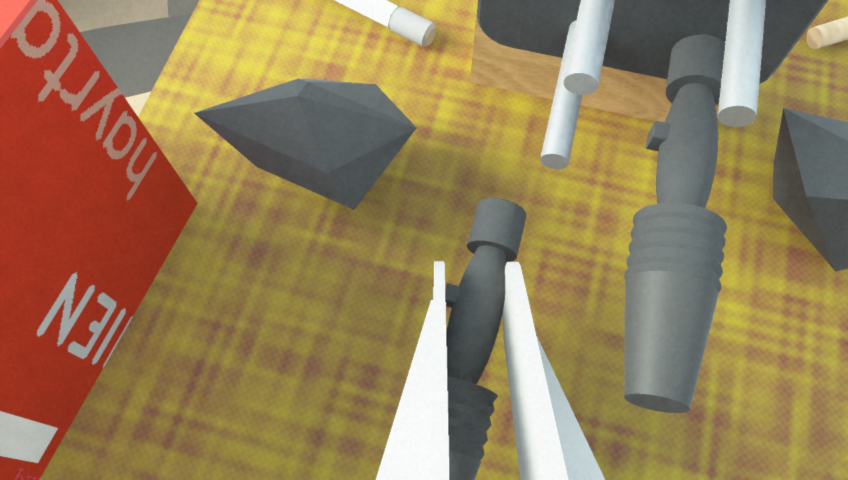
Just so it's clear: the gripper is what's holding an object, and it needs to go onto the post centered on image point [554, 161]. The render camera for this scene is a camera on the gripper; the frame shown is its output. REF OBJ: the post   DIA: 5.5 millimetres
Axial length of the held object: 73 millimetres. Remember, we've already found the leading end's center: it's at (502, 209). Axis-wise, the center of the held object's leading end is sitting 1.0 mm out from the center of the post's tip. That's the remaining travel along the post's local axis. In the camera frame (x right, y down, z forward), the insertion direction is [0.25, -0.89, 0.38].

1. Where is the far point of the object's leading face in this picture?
(500, 219)
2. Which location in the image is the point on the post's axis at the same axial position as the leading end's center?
(553, 166)
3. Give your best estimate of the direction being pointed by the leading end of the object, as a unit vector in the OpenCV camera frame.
[0.26, -0.90, 0.35]
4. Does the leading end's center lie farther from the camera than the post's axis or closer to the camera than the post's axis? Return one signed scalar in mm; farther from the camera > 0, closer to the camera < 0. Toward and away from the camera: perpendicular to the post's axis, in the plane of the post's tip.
22.4
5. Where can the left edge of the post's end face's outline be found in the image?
(540, 158)
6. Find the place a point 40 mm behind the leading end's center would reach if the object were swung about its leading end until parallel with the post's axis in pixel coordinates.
(460, 384)
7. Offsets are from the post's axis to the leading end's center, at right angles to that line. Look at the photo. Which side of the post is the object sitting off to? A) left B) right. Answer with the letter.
A
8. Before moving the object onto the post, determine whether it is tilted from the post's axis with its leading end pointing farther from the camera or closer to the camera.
closer
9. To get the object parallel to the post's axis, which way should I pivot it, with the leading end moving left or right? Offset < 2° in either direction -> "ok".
ok
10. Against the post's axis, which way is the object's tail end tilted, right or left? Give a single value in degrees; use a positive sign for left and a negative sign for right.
0
